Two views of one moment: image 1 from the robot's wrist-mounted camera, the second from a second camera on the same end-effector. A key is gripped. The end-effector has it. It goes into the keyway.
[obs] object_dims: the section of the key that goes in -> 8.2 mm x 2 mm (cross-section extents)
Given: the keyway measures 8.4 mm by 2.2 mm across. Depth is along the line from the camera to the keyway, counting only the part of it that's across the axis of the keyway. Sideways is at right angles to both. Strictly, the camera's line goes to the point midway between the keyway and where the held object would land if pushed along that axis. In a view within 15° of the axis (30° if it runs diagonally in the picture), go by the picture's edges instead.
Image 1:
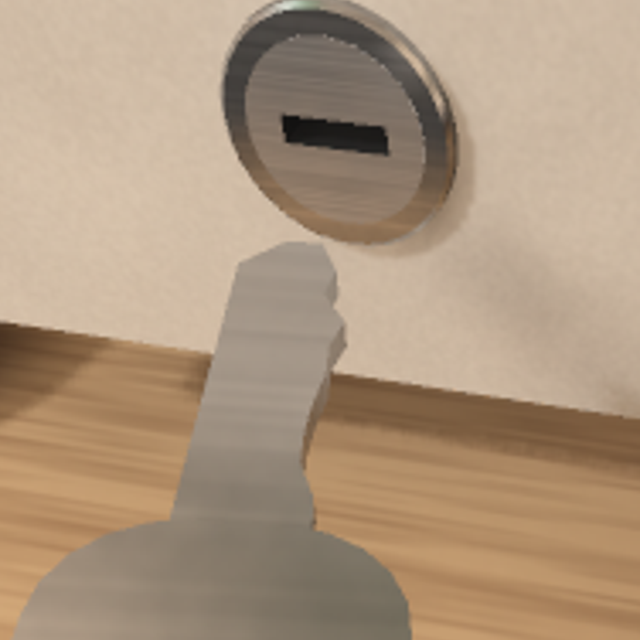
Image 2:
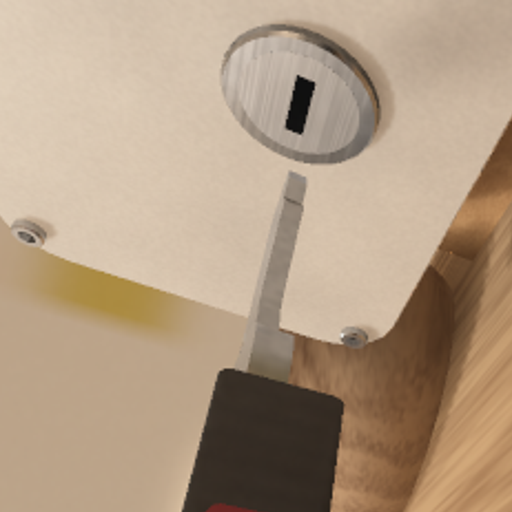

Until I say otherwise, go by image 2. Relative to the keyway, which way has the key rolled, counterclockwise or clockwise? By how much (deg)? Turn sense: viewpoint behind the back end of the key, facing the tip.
clockwise, 5 deg
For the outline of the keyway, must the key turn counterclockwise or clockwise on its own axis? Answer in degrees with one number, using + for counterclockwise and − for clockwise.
+5
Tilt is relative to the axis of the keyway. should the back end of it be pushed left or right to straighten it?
left
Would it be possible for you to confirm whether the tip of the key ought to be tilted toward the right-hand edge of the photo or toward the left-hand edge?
It ought to be tilted toward the right-hand edge.
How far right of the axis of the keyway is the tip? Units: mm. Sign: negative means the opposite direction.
+1.8
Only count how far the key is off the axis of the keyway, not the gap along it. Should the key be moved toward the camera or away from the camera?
away from the camera
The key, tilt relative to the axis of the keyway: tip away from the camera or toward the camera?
away
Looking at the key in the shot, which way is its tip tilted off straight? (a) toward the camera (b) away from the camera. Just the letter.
b
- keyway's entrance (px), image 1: (335, 135)
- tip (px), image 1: (305, 255)
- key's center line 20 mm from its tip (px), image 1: (264, 447)
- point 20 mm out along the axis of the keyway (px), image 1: (231, 281)
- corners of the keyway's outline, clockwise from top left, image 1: (280, 113), (386, 126), (389, 156), (285, 143)
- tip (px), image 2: (294, 182)
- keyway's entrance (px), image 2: (299, 106)
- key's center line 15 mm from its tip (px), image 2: (274, 272)
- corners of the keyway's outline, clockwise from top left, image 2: (296, 74), (316, 82), (302, 135), (284, 128)
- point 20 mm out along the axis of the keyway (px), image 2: (260, 238)
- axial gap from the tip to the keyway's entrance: 13.2 mm
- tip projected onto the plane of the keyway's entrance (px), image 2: (319, 97)
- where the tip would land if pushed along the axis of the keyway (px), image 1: (367, 162)
